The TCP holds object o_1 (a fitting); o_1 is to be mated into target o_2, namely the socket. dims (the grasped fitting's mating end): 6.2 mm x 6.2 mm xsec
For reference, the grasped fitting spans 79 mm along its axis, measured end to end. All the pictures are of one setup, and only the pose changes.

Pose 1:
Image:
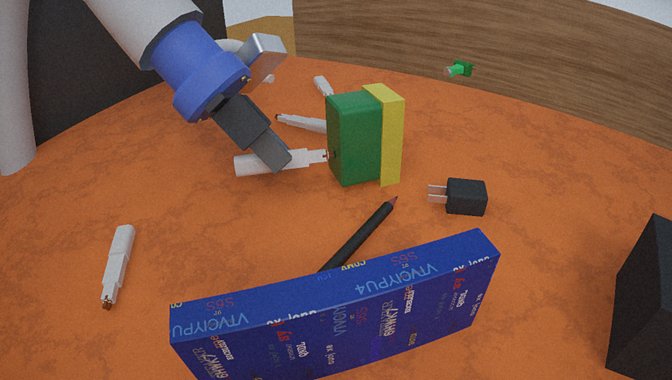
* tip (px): (333, 154)
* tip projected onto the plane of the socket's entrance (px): (335, 153)

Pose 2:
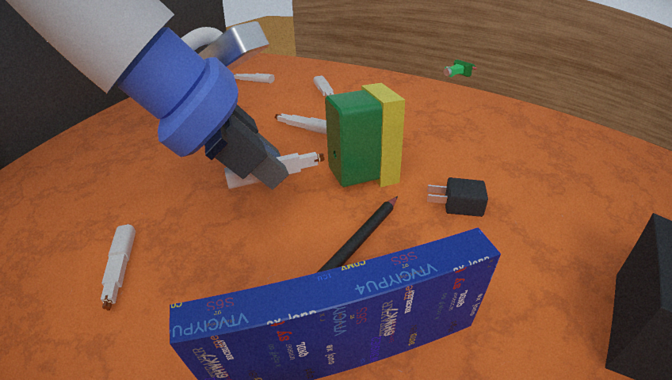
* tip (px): (323, 156)
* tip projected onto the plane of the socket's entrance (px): (334, 154)

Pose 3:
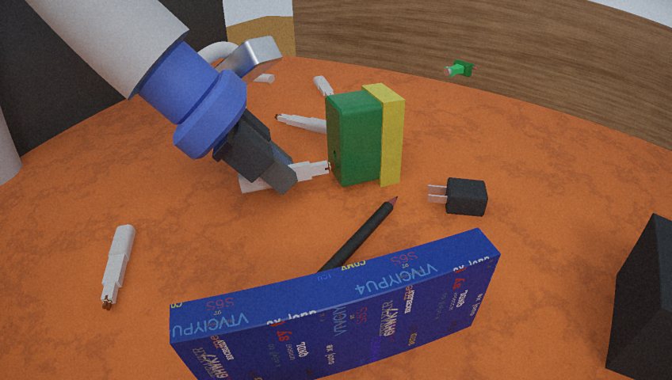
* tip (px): (334, 165)
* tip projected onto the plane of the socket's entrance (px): (335, 165)

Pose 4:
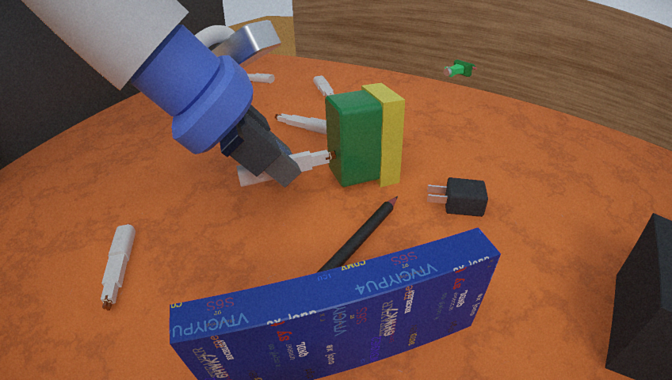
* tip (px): (334, 154)
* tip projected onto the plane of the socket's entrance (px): (334, 154)

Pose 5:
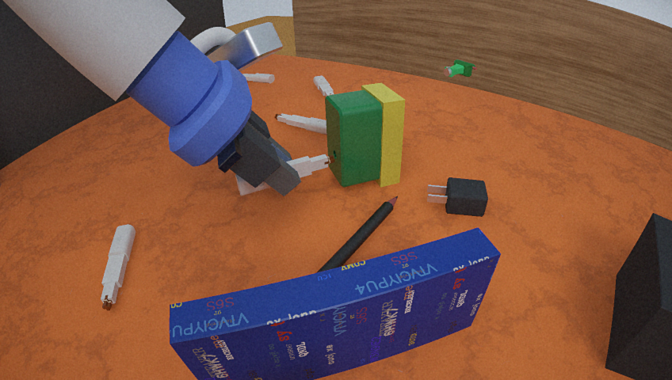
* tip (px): (333, 158)
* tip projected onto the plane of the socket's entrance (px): (335, 158)

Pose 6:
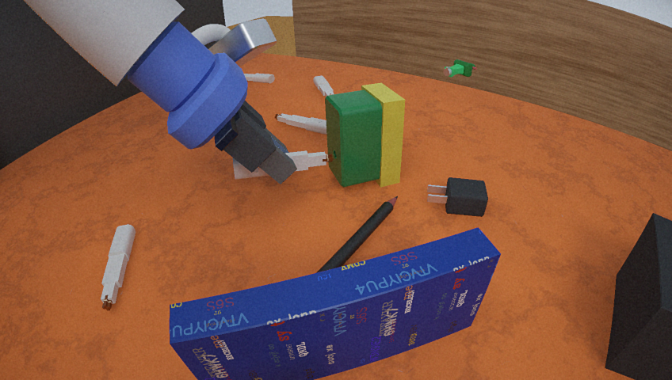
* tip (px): (332, 157)
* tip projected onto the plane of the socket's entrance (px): (335, 156)

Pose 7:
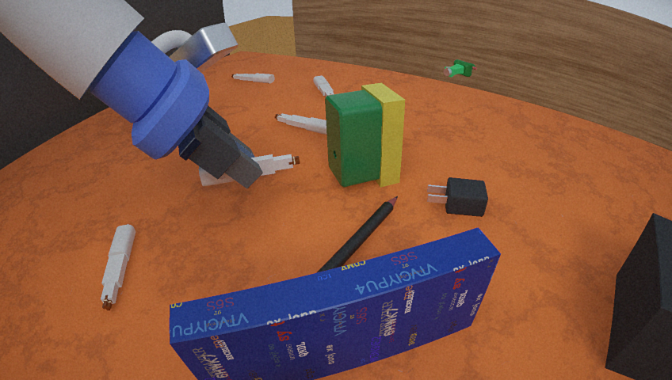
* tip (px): (299, 159)
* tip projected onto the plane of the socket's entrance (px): (334, 152)

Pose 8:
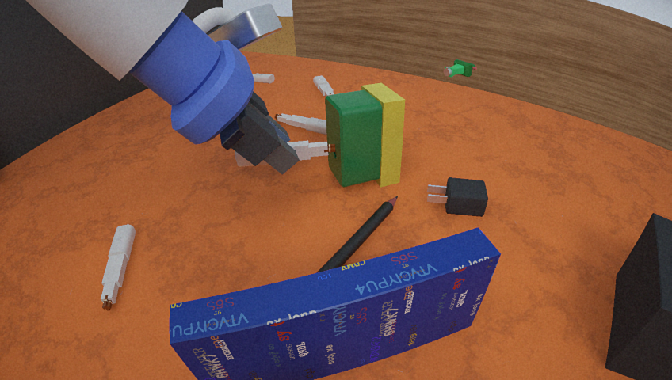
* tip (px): (335, 147)
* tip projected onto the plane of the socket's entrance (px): (337, 147)
